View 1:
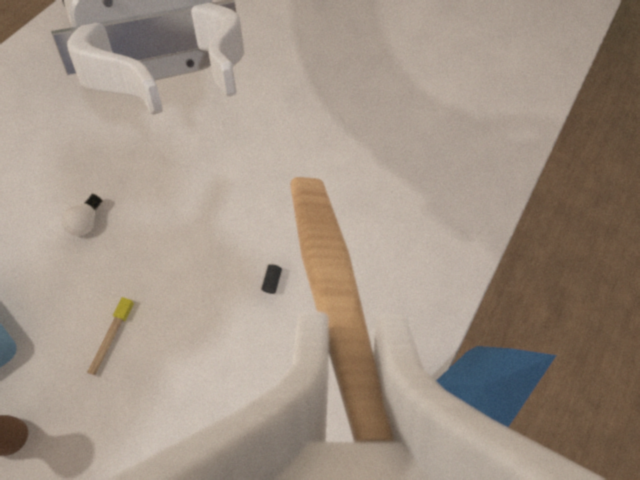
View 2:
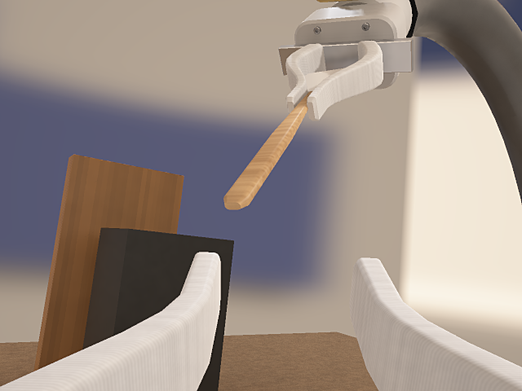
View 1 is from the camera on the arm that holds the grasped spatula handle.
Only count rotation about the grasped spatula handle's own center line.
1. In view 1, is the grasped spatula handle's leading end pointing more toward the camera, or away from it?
away
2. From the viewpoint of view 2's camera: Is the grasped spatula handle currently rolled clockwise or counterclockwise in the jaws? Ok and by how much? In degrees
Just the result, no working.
5° counterclockwise
